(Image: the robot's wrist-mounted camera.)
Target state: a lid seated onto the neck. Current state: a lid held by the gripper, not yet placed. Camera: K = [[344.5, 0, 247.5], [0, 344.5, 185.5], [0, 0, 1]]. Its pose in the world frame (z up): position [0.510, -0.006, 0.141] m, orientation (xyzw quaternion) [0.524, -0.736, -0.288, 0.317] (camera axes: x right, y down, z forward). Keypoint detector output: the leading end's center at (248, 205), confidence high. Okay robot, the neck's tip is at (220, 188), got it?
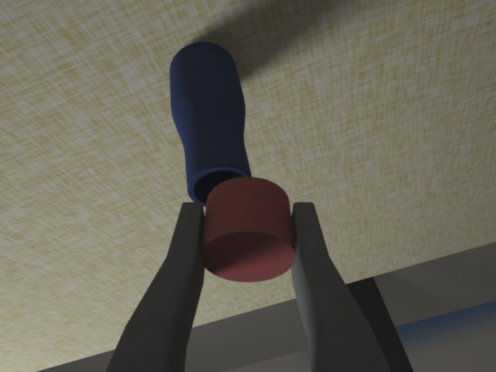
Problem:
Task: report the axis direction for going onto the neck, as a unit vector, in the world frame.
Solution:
[0.00, 0.00, -1.00]

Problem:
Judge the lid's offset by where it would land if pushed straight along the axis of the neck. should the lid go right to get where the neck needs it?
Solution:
no

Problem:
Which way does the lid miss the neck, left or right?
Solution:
right

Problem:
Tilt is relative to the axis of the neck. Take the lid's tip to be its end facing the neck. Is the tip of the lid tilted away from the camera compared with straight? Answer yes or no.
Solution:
yes

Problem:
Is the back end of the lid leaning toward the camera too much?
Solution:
Yes

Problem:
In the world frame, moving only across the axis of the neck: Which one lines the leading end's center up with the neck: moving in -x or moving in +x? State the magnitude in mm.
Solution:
-x, 0.8 mm

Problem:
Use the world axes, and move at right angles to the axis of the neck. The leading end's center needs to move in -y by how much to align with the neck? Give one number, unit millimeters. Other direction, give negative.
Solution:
-7.7

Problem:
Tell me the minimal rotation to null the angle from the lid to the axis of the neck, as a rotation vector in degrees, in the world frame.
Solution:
[8, -6, 0]

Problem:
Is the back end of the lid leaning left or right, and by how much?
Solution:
Left, 9.2°

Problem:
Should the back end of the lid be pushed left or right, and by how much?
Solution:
Right, 9.2°

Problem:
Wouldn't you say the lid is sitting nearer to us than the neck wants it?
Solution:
Yes

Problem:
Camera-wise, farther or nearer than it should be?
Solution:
Nearer

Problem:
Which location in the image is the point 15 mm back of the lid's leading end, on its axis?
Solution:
(248, 247)

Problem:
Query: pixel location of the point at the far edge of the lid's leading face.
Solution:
(250, 229)

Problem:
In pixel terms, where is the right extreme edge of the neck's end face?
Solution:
(252, 183)

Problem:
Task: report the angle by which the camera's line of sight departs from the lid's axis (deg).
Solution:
49.6°

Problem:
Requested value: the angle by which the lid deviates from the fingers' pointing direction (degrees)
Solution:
5.0°

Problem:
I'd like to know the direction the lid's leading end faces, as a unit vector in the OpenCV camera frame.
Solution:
[0.00, -0.72, 0.69]

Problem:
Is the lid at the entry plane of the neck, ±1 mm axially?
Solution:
No

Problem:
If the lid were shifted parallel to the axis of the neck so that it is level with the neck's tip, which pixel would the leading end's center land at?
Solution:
(242, 180)

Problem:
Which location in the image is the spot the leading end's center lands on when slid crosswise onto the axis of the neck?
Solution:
(224, 213)
